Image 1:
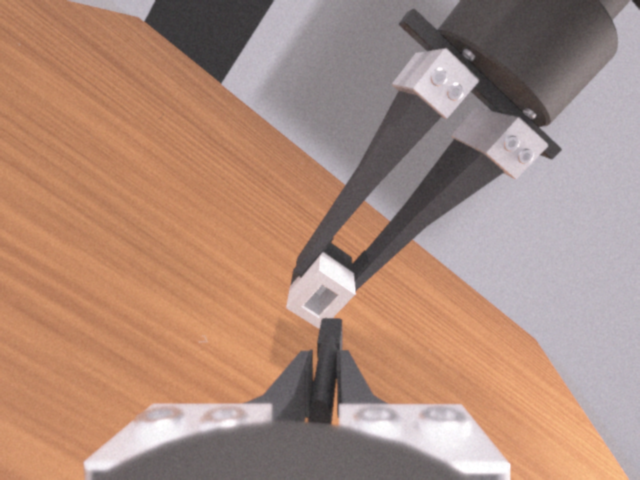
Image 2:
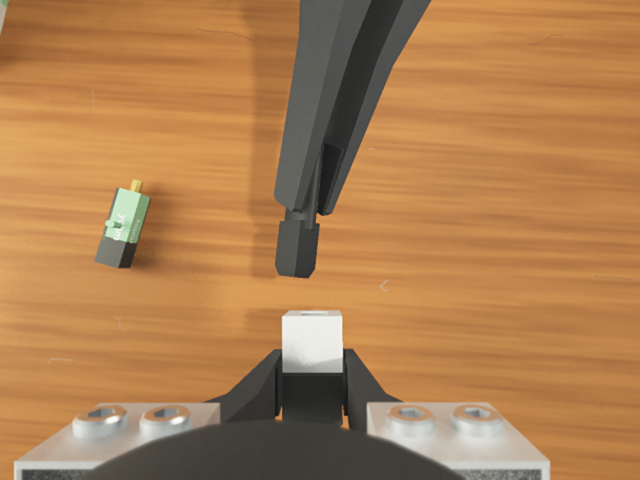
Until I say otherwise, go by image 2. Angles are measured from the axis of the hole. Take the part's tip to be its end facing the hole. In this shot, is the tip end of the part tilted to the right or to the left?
It's tilted to the left.
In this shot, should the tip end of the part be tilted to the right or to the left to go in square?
It should be tilted to the right.
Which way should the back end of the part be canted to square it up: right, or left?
It should be canted left.
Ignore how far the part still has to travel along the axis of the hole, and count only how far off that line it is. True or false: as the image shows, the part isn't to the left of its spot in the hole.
False
